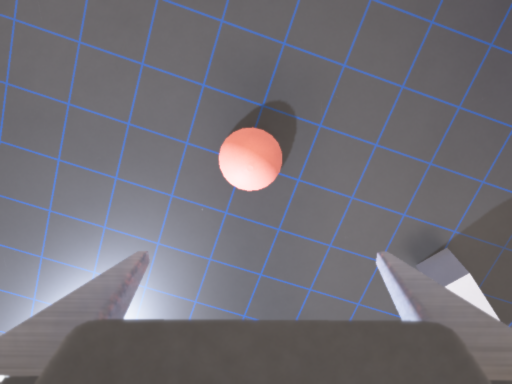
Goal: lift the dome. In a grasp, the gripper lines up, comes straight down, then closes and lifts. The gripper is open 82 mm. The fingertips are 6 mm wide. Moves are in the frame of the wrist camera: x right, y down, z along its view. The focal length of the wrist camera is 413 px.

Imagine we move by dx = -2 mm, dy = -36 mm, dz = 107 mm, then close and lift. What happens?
The fingers miss it, and close on air.

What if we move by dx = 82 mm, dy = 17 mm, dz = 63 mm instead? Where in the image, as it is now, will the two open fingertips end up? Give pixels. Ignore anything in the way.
(341, 271) and (502, 271)

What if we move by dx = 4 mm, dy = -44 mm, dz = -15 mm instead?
(148, 129) and (402, 128)

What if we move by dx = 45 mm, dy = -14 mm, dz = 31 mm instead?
(271, 214) and (460, 215)

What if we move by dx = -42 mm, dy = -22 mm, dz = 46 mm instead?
(84, 194) and (258, 194)

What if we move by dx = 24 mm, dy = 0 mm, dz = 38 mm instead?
(224, 243) and (406, 244)

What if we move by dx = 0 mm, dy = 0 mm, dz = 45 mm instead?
(173, 241) and (348, 242)

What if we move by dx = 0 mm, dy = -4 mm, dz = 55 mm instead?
(177, 230) and (344, 230)

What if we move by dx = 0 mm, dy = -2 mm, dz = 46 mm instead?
(174, 237) and (348, 238)
